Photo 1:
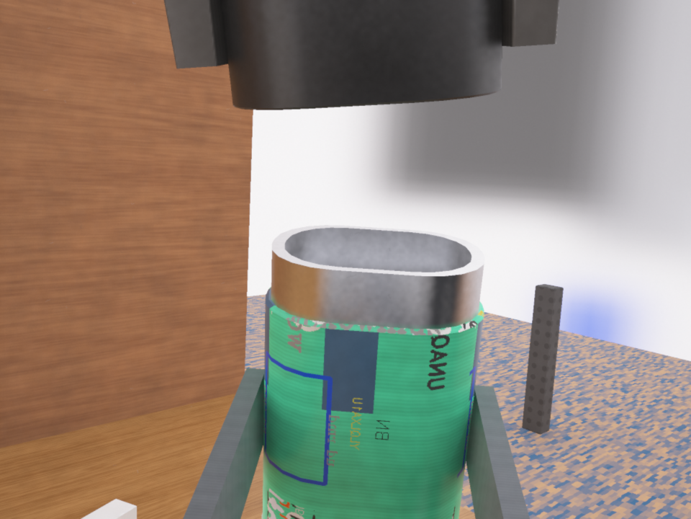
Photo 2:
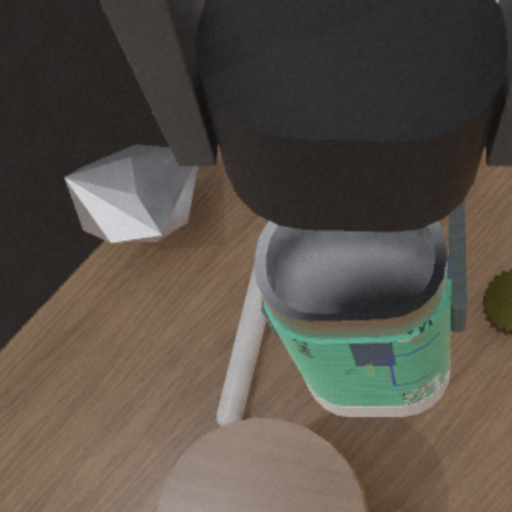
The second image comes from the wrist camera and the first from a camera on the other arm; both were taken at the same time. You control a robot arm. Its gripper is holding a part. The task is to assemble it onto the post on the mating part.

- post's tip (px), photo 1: (377, 247)
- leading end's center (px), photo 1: (366, 96)
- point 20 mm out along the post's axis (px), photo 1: (385, 128)
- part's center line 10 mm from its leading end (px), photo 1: (362, 25)
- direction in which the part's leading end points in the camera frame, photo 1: [0.06, 0.95, 0.31]
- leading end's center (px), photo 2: (351, 148)
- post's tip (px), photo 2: (349, 257)
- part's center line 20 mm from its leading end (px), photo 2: (351, 60)
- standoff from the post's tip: 0.0254 m
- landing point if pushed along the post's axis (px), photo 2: (367, 227)
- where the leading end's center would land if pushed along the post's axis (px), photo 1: (357, 257)
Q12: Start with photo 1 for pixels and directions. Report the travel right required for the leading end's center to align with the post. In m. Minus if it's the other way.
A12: 0.0033
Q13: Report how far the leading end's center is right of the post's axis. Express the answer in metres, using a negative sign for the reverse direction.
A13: -0.0033
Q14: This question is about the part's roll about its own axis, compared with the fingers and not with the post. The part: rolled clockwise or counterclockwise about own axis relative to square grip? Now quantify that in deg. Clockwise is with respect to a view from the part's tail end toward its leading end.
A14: clockwise, 2 degrees
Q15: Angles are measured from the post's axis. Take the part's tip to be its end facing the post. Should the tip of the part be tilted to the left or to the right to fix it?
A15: The tip should be tilted to the left.
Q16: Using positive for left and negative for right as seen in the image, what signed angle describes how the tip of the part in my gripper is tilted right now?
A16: -7°
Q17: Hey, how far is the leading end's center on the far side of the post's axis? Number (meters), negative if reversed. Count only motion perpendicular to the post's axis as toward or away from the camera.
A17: -0.0059
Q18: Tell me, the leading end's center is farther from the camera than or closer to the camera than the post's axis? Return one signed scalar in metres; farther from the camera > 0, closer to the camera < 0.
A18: -0.0059
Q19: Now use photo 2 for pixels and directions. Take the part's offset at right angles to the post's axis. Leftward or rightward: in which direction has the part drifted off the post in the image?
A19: Rightward
